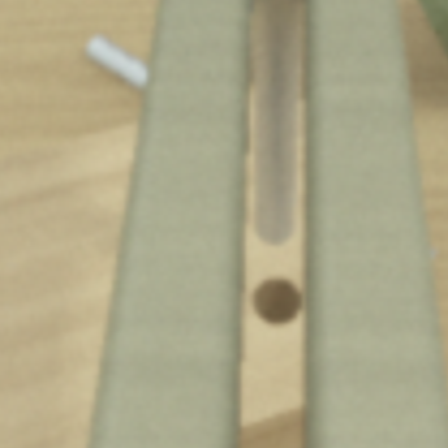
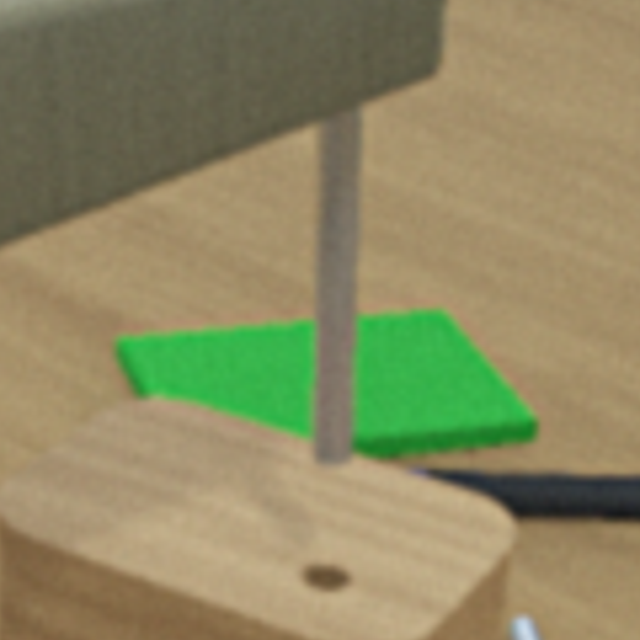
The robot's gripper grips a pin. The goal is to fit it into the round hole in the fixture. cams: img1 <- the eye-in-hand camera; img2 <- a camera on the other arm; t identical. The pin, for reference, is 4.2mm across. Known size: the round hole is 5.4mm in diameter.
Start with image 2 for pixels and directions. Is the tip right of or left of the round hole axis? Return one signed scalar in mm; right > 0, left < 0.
-0.6

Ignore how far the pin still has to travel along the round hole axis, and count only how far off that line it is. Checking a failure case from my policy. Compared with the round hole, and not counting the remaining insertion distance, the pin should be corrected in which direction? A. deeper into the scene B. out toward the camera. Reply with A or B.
B

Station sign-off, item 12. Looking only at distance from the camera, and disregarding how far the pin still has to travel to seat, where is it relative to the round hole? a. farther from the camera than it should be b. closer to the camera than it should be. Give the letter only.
a

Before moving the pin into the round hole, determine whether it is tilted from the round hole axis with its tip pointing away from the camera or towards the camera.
Towards

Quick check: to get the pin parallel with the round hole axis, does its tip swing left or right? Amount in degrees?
Left, 4°

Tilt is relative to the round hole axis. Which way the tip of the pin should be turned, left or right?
It should be turned to the left.
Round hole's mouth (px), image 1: [277, 301]
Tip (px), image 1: [275, 226]
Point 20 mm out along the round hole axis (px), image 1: [294, 196]
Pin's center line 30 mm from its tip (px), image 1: [277, 48]
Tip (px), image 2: [332, 457]
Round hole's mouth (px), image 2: [325, 577]
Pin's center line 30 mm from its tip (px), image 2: [339, 167]
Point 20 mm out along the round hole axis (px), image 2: [343, 408]
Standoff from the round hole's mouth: 13.6 mm
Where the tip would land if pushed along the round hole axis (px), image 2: [320, 570]
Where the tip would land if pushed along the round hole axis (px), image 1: [264, 295]
